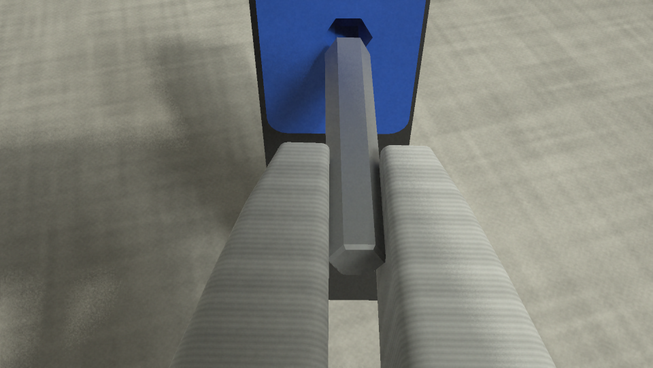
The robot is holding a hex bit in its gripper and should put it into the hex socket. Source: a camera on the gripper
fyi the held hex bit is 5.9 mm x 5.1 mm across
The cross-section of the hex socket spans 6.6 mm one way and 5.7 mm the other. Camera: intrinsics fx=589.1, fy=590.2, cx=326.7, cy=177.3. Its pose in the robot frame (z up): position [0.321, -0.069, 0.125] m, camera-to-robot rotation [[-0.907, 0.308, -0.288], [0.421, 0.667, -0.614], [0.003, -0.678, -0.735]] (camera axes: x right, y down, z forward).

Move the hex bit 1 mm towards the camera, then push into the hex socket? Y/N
No. Tilt the hex bit's tail end 2 deg towards the camera, pivoting on its tip. Then make that move, and slide it straight in.
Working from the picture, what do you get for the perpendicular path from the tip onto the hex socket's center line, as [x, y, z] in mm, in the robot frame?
[-0.1, 0.0, 0.6]
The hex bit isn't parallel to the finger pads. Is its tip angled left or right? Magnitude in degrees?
1 deg left
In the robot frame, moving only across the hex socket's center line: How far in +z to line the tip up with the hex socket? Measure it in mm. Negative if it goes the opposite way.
1
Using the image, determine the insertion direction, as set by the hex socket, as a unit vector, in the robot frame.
[-0.43, -0.90, 0.00]
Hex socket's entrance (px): (347, 37)
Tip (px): (347, 52)
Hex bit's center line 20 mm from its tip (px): (353, 166)
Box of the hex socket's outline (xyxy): [324, 18, 371, 55]
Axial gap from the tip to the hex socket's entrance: 2 mm
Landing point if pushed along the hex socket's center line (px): (347, 41)
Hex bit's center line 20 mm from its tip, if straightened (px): (350, 162)
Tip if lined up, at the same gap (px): (348, 48)
